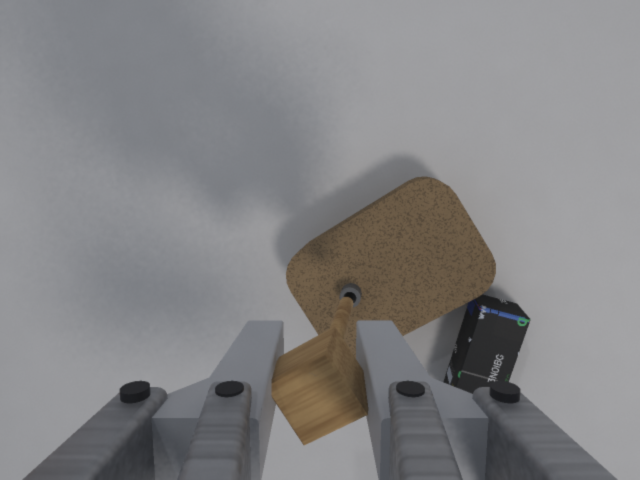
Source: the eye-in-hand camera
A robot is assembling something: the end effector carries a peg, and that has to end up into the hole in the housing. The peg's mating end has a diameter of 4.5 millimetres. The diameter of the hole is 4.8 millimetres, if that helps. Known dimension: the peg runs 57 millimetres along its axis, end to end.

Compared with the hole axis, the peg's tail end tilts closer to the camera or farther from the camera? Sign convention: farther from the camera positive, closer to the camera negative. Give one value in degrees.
0
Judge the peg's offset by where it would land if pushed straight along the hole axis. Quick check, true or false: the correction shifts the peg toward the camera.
False
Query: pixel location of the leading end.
x=346, y=303
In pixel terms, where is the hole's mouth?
x=349, y=298
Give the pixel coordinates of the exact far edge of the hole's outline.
x=347, y=303
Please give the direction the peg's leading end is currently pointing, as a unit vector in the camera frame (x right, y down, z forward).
[0.16, -0.18, 0.97]
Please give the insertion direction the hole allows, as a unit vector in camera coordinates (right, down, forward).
[0.16, -0.18, 0.97]
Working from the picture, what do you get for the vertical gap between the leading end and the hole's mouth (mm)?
19.3 mm
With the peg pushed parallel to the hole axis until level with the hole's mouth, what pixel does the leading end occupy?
x=352, y=286
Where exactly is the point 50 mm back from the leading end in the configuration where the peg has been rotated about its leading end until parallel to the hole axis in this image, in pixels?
x=320, y=381
